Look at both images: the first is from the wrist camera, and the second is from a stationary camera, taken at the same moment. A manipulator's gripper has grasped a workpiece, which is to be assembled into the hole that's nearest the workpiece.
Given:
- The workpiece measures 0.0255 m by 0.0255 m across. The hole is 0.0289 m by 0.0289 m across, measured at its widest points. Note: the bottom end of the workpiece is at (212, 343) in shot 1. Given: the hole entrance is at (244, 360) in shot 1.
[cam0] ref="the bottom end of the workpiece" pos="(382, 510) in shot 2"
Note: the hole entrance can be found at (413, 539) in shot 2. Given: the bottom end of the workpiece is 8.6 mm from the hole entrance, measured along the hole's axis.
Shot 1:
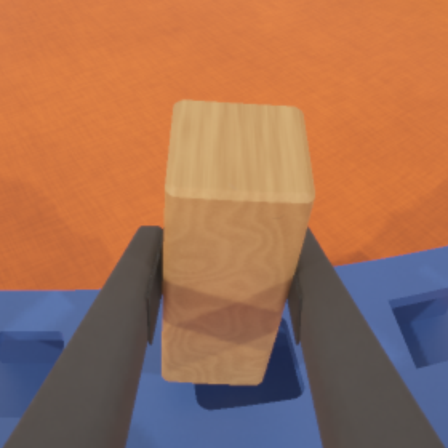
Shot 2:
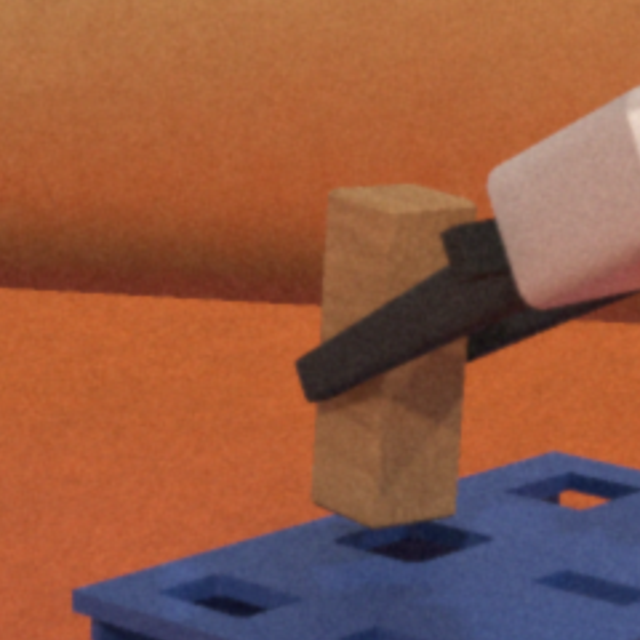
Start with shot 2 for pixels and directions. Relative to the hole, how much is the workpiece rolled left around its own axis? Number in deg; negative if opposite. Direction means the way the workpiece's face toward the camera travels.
9

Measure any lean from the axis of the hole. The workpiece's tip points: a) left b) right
a

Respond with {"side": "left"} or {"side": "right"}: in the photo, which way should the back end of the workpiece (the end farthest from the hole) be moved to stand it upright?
{"side": "left"}

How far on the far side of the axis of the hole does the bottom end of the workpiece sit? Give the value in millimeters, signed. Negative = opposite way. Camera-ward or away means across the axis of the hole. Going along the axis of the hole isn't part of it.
-5.0
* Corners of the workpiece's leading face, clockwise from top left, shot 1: (171, 306), (254, 310), (257, 382), (166, 379)
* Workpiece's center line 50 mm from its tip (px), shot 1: (228, 230)
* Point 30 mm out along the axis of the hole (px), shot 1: (250, 300)
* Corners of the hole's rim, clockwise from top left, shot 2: (326, 540), (410, 516), (499, 538), (415, 565)
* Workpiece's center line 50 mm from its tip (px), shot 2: (395, 302)
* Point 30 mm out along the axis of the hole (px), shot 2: (412, 416)
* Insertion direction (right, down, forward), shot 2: [0.01, 0.97, 0.25]
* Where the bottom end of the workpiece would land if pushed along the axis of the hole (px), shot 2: (382, 546)
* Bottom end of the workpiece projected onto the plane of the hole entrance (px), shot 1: (212, 359)

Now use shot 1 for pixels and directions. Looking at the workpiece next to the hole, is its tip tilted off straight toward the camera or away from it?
Its tip is tilted off away from the camera.

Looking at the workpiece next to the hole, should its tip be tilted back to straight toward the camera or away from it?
Its tip should be tilted back toward the camera.
